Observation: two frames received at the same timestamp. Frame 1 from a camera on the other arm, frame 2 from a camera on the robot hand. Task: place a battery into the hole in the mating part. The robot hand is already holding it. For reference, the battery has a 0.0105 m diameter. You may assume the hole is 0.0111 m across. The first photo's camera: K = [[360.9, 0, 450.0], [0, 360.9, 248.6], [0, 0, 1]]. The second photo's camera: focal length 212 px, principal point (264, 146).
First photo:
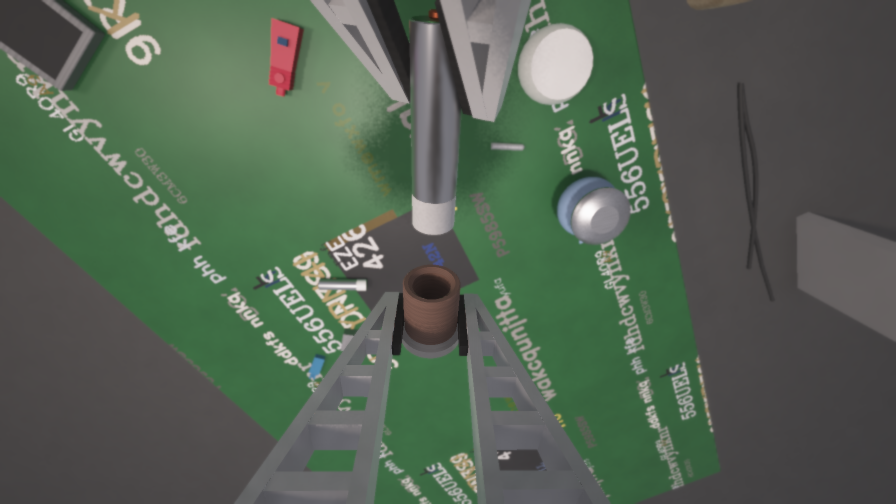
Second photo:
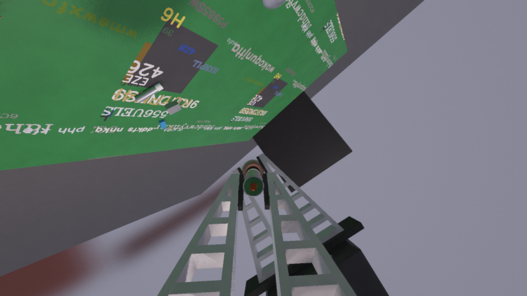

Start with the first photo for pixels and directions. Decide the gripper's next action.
It's lined up and straight, so guide it straight in.
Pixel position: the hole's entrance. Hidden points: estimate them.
(431, 282)
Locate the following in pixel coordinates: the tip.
(433, 223)
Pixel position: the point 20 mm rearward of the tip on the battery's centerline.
(435, 148)
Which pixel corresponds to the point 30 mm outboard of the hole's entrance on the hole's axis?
(434, 189)
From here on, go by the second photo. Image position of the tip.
(253, 175)
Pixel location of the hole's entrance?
(253, 172)
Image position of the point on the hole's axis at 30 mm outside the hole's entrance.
(253, 177)
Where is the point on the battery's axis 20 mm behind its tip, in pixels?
(253, 179)
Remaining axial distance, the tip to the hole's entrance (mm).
20.3 mm
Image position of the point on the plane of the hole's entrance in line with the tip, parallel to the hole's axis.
(253, 172)
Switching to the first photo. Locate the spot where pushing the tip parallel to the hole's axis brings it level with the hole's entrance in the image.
(431, 282)
